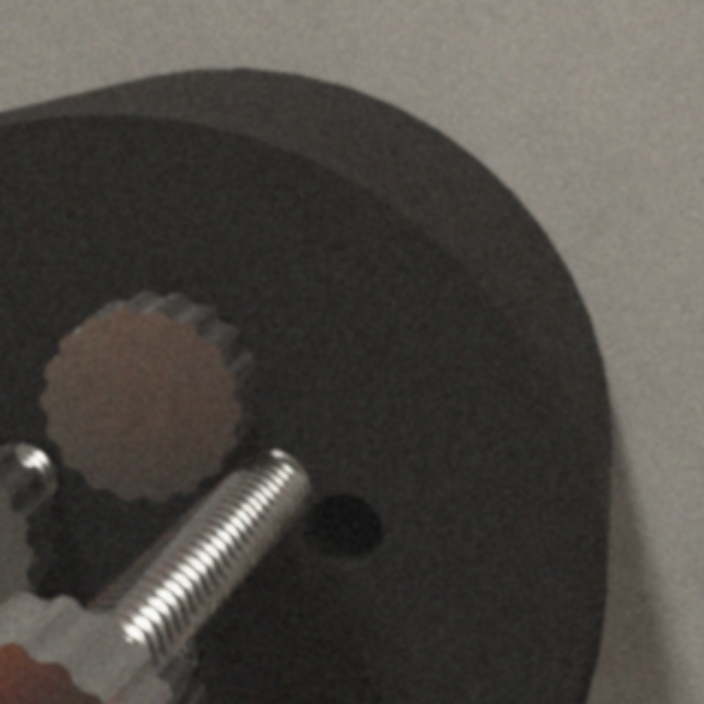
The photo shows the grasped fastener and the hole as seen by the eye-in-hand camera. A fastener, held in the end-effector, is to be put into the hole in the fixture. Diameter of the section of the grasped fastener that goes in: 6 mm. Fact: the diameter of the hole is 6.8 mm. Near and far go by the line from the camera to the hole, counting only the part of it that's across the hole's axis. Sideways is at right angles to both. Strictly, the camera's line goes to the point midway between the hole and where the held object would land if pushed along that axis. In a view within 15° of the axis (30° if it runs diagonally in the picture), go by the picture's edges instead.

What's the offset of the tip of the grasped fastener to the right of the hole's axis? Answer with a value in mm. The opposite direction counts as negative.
-6.6
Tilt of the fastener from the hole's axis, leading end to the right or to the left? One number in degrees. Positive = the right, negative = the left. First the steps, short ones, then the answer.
Leading end at (273, 485)
30 mm back along its center line: (112, 652)
If it were straight, that would be at (163, 648)
The difference has a component of 42.6 px to the left
At about 17.46 px/mm, that's 42.6 / 17.46 = 2.4 mm
Its tail end leans asin(2.4 / 30) = 5° that way, so its leading end points to the right
Answer: 5
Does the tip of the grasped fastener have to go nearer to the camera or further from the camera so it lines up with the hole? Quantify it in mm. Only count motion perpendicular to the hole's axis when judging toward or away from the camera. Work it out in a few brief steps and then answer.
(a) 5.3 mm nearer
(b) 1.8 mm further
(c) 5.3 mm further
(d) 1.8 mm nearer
Leading end at (273, 485), hole at (343, 532)
Gap along the axis ≈ 11.5 mm
Pushed straight in, it lands at (303, 441)
Its miss has a component of 60.2 px nearer to the camera
Scale that way ≈ 11.38 px/mm
Offset = 60.2 / 11.38 = 5.3 mm
Answer: c
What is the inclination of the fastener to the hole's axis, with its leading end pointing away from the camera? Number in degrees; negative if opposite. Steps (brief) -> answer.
If it were straight, the fastener would be seen about 22° from end-on
It's seen about 26° from end-on
Its tail end leans 26 - 22 = 4° further from the camera, so its leading end points nearer to the camera
Answer: -4
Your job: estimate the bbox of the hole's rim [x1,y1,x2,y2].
[302, 494, 383, 570]
